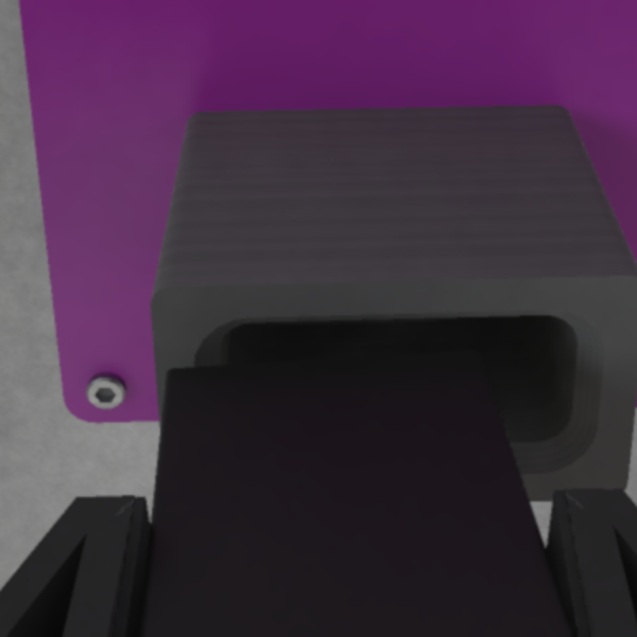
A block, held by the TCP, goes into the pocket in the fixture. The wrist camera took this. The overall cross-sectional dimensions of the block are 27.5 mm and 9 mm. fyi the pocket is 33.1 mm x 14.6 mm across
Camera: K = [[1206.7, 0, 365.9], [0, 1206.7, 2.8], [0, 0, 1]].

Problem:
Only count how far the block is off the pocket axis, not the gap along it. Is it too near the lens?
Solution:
Yes
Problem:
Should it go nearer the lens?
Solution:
No
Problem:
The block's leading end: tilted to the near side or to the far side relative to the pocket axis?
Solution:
far side
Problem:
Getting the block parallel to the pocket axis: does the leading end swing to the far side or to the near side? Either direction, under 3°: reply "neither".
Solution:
near side
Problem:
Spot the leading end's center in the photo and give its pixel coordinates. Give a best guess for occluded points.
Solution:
[325, 399]
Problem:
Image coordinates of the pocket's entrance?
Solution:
[399, 398]
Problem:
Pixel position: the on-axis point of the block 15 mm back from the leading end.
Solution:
[338, 517]
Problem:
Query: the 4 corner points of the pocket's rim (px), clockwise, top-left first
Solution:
[214, 337], [584, 327], [573, 455], [221, 466]
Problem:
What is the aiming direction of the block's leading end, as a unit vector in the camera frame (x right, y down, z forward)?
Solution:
[-0.10, -0.29, 0.95]
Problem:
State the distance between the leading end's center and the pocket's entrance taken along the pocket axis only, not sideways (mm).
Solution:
2.6 mm
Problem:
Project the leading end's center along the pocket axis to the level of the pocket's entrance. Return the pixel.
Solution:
[325, 380]
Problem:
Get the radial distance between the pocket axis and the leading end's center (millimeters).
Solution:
7.1 mm
